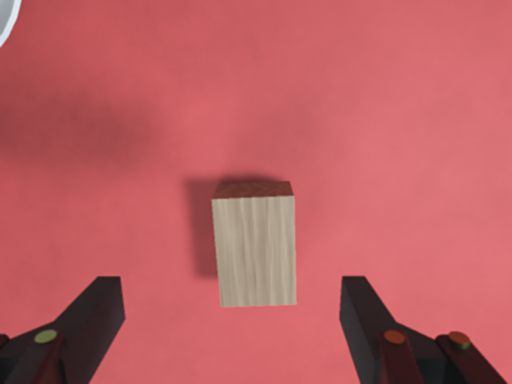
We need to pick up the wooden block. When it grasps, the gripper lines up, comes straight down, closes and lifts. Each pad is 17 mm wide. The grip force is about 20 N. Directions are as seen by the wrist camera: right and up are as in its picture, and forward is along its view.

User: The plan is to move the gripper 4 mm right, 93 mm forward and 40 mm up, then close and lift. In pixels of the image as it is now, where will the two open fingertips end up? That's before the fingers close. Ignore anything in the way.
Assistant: [186, 184] and [310, 183]

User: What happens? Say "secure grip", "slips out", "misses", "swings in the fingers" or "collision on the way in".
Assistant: misses

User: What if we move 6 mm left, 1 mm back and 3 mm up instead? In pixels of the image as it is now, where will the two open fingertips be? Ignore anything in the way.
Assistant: [102, 289] and [321, 289]

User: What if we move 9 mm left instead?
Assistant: [96, 298] and [313, 298]

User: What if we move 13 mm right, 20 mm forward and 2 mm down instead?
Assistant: [174, 289] and [360, 289]
